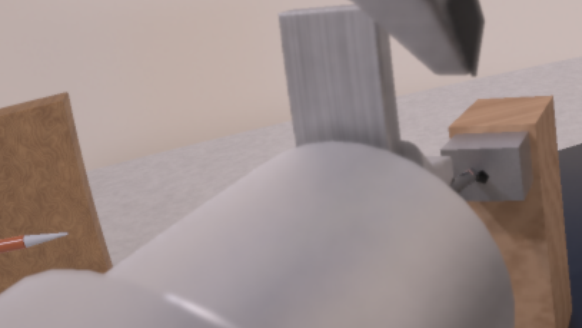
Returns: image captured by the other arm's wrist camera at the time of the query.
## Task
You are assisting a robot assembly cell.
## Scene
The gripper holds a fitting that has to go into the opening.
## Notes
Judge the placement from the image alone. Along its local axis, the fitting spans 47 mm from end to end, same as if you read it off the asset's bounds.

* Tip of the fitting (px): (472, 174)
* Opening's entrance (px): (481, 177)
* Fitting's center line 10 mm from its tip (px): (461, 181)
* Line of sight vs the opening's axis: 25.0°
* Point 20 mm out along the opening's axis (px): (464, 201)
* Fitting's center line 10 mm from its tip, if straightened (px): (463, 185)
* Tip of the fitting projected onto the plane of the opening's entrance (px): (474, 171)
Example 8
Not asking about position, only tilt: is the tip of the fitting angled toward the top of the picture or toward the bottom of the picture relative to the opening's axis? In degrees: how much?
7.5° down
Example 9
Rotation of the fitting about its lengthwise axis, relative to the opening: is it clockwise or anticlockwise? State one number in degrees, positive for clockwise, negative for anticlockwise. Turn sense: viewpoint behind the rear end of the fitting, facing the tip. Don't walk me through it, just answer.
-7.7
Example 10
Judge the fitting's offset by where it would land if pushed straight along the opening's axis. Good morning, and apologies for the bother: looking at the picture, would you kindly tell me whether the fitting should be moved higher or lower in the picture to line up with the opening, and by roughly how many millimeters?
Lower, by 1.6 mm
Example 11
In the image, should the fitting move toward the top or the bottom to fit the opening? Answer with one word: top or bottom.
bottom
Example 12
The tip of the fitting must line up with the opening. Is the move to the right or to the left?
Right
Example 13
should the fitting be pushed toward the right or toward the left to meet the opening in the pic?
toward the right
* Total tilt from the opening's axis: 8.4°
